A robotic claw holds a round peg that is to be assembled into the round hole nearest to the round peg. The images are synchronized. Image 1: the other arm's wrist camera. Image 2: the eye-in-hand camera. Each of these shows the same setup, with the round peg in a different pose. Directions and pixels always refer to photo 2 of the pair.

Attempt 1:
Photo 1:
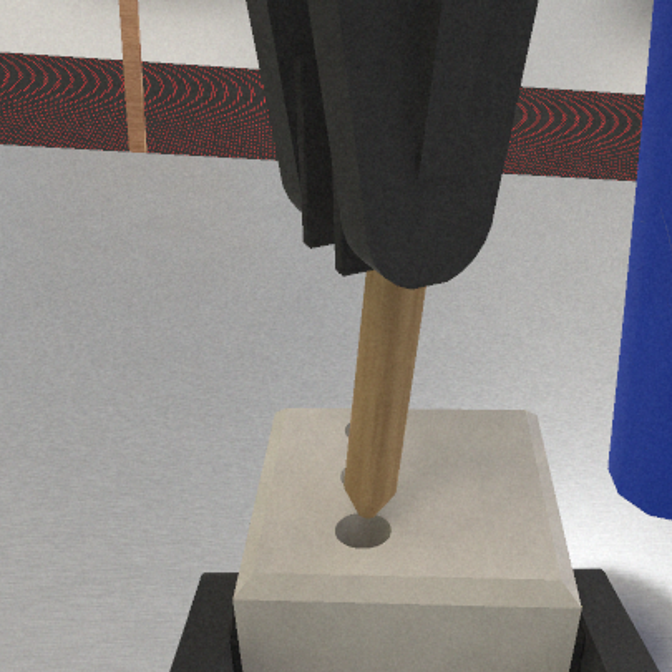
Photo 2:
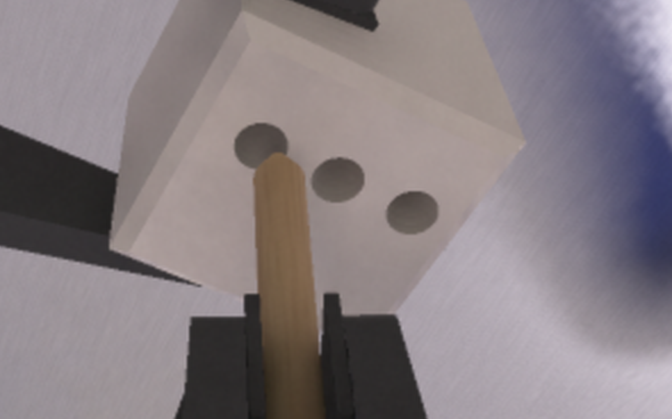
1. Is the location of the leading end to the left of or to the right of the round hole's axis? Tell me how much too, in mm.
Right, 2 mm
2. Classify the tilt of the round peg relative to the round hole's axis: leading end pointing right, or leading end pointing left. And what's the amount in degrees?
Right, 1°
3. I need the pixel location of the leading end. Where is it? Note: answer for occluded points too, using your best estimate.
(277, 159)
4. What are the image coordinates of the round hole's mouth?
(261, 146)
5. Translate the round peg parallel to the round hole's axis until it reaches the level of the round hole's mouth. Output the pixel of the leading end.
(277, 156)
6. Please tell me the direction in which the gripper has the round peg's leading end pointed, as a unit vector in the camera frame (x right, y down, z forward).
[0.02, -0.66, 0.75]

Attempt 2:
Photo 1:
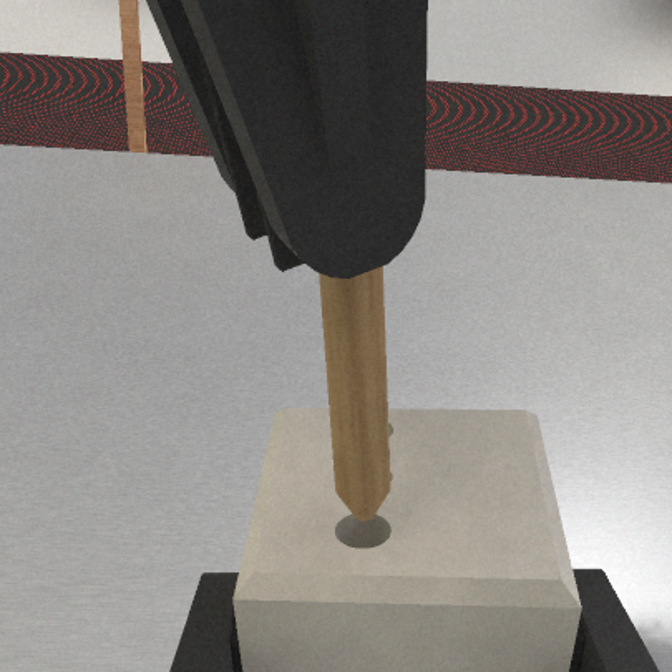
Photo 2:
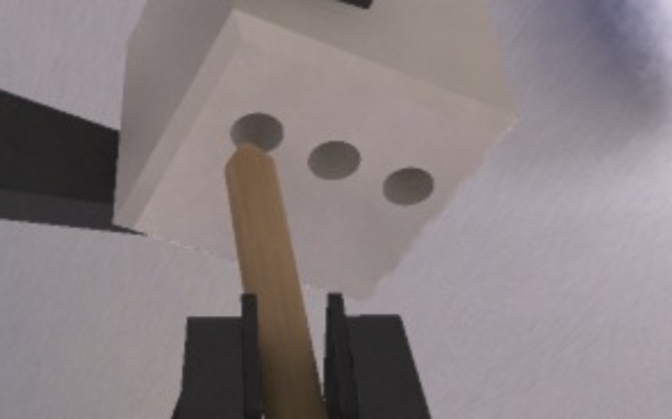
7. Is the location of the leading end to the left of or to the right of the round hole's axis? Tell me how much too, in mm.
Left, 1 mm
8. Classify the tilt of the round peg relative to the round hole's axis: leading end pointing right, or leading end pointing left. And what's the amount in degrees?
Left, 5°
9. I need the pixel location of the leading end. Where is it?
(246, 149)
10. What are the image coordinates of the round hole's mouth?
(257, 133)
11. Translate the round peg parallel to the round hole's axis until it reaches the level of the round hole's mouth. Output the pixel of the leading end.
(245, 131)
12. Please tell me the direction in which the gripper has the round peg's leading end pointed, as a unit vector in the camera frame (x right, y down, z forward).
[-0.08, -0.70, 0.71]
